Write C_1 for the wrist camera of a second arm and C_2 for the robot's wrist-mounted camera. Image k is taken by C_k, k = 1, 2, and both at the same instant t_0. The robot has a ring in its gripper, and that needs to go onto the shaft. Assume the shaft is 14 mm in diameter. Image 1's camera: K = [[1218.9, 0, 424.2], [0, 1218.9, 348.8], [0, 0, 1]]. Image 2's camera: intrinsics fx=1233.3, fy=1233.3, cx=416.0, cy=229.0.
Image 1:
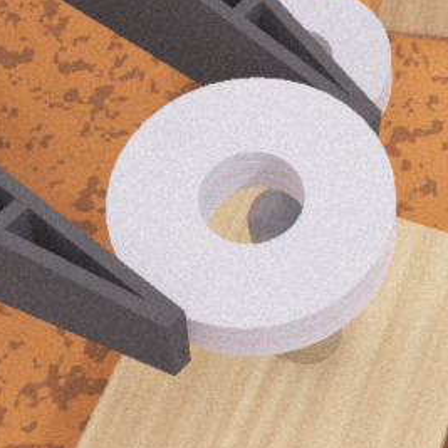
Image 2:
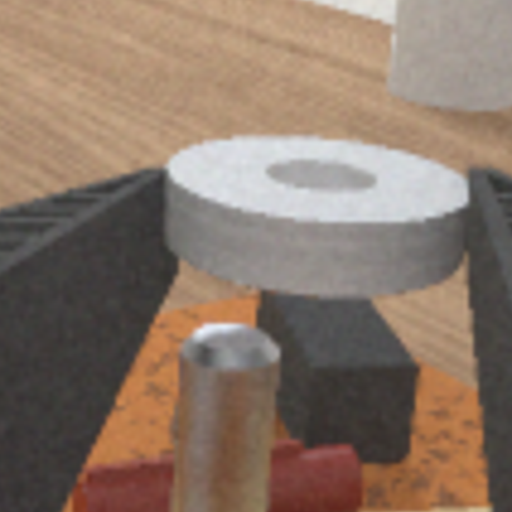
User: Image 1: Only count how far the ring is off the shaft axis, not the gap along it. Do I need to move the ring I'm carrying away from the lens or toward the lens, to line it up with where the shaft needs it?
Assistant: I need to move it away from the lens.
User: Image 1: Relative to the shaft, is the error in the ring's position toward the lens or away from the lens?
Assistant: Toward the lens
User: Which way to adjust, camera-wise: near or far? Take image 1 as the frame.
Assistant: Far.
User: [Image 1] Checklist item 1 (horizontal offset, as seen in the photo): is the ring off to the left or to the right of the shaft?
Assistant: Left
